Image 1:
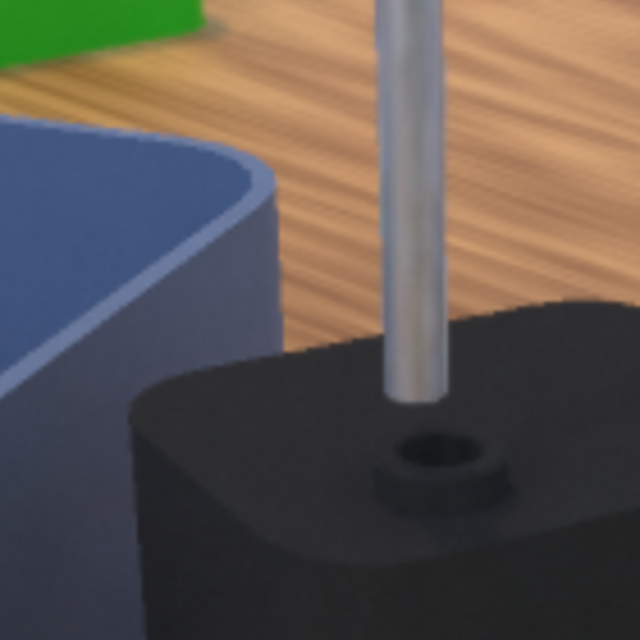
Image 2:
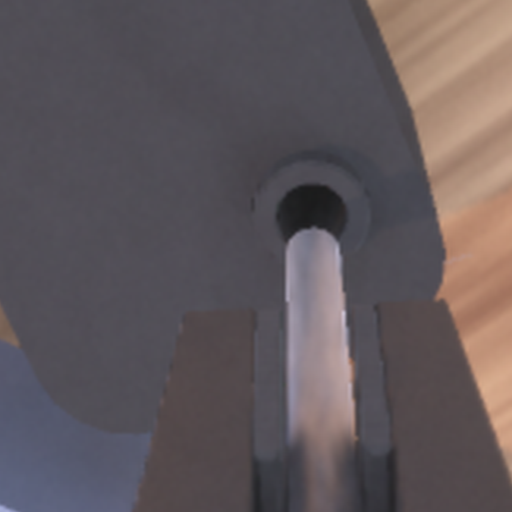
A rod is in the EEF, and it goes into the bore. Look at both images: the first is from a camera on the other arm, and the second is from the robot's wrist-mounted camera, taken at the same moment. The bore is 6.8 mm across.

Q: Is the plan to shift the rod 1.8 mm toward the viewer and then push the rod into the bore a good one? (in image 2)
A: Yes. It's already straight, so go ahead.
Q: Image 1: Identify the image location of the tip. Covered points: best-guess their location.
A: (416, 396)
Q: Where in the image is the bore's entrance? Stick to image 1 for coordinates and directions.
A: (439, 447)
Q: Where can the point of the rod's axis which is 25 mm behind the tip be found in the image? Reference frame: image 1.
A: (410, 83)
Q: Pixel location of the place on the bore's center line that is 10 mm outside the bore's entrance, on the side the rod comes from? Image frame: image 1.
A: (438, 330)
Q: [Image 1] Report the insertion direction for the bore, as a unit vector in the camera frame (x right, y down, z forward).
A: [-0.03, 0.86, 0.51]
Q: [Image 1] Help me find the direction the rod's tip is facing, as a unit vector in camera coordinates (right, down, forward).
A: [-0.02, 0.86, 0.50]
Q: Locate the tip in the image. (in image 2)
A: (312, 251)
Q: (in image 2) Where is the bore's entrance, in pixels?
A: (312, 217)
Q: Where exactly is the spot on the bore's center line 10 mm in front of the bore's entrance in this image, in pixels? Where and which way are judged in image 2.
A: (313, 253)
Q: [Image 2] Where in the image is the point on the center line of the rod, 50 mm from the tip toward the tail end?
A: (324, 498)
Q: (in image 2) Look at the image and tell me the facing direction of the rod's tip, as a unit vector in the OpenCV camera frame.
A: [-0.03, -0.32, 0.95]
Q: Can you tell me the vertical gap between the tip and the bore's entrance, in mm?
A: 4.5 mm
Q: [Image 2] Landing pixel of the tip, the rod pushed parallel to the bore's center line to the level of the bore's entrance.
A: (311, 235)
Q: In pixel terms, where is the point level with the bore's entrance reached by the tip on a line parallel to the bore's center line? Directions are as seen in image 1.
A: (417, 448)
